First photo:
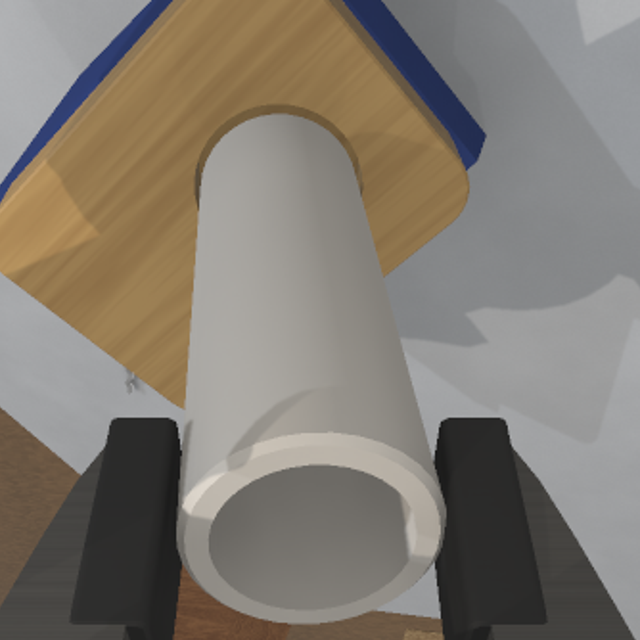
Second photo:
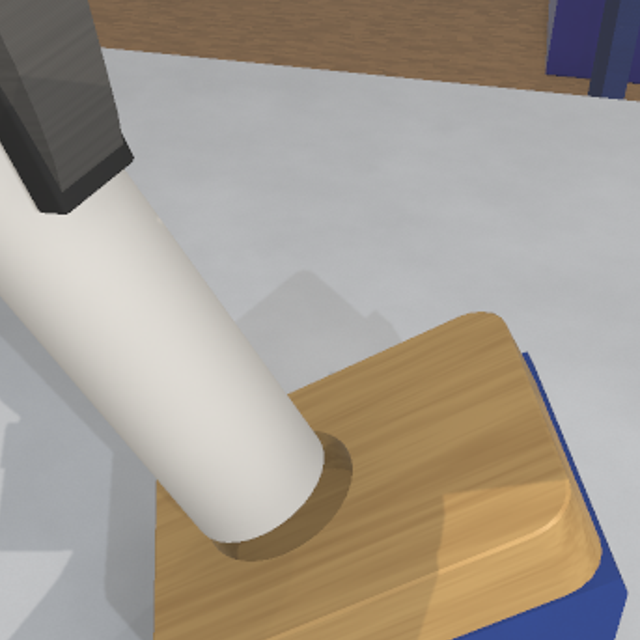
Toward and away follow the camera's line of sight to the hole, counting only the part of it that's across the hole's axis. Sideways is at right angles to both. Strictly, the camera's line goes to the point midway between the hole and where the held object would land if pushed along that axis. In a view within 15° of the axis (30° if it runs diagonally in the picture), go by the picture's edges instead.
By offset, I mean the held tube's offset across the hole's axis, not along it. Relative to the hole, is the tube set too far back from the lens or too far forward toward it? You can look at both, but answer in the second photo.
Too far forward toward the lens, 1 mm.
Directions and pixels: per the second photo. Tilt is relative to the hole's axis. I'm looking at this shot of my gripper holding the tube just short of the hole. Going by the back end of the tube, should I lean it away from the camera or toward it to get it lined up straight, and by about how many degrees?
Toward the camera, 2°
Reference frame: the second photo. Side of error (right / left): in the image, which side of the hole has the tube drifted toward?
Left
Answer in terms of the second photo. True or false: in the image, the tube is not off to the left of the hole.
False
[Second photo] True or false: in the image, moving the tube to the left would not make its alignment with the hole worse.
False
